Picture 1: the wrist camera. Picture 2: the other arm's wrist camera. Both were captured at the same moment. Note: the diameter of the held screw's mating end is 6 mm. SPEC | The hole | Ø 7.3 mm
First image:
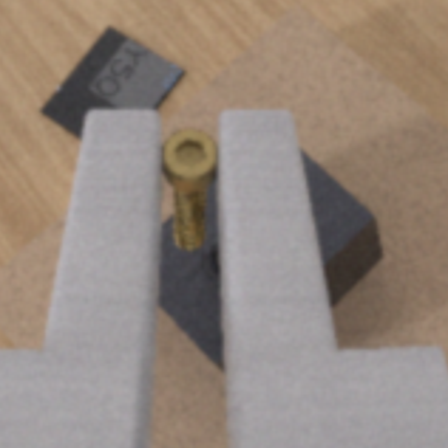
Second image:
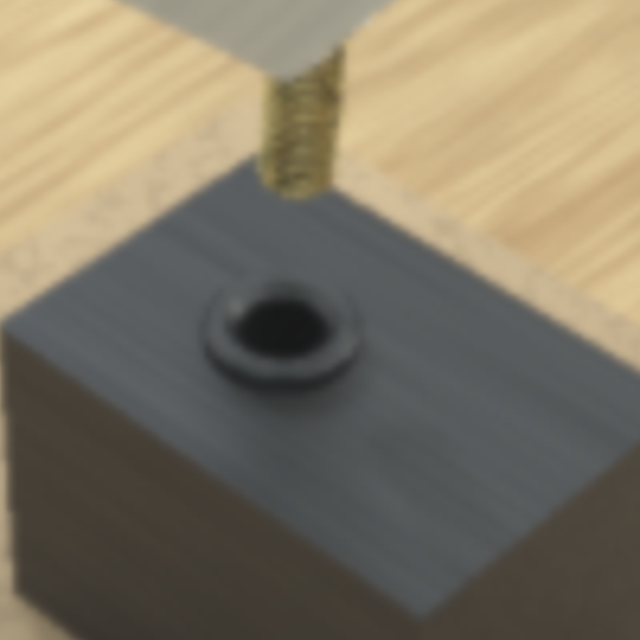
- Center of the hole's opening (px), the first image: (230, 257)
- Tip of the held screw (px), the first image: (189, 237)
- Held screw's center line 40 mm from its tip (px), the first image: (189, 160)
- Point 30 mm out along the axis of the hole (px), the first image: (198, 209)
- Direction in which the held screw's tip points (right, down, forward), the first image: [0.00, 0.55, 0.84]
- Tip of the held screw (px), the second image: (297, 170)
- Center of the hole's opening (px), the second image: (282, 320)
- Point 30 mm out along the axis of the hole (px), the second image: (288, 5)
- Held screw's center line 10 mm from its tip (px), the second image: (304, 87)
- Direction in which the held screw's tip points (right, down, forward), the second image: [0.02, 0.59, 0.81]
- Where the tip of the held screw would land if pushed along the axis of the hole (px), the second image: (295, 266)
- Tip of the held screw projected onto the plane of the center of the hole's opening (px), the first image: (200, 251)
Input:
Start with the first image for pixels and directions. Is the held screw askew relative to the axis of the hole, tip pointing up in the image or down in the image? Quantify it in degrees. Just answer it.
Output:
0°
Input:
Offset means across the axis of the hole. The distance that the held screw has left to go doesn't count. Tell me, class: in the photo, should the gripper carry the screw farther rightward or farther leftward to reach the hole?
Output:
It should carry it farther rightward.
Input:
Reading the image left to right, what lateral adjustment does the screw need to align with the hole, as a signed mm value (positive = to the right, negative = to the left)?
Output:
+6.2 mm
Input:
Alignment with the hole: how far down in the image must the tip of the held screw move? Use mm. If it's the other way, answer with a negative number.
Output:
1.7
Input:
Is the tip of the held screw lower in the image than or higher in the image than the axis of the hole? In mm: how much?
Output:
Higher, 1.7 mm
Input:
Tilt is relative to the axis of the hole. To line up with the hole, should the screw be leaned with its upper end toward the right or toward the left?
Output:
Its upper end should be leaned toward the left.
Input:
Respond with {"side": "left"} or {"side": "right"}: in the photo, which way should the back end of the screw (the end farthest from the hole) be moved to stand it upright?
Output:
{"side": "left"}
